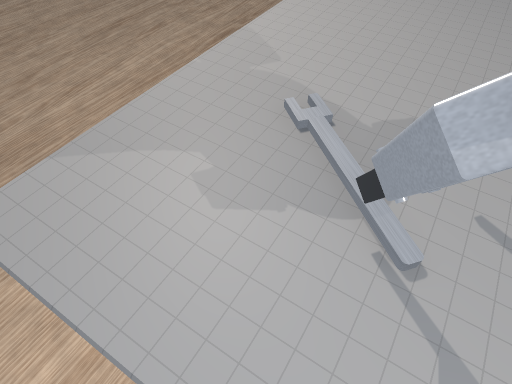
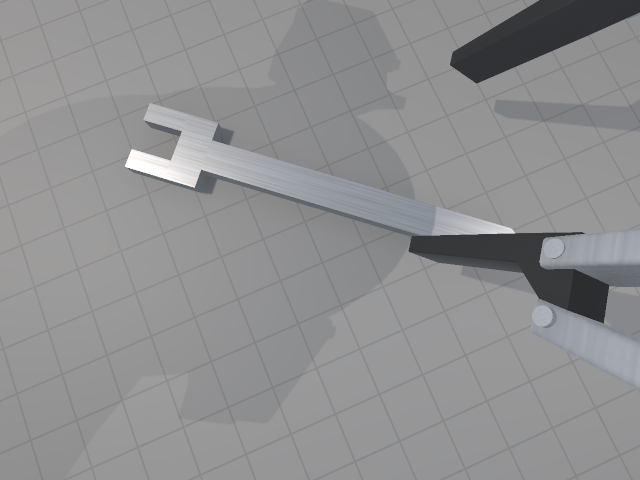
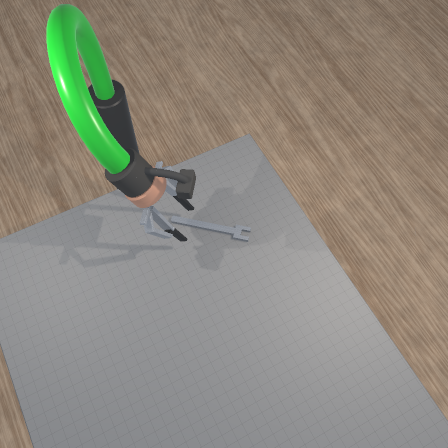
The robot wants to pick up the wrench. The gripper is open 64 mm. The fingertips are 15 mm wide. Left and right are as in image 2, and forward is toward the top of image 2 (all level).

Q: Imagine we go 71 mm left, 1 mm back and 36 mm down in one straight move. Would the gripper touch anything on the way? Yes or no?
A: Yes
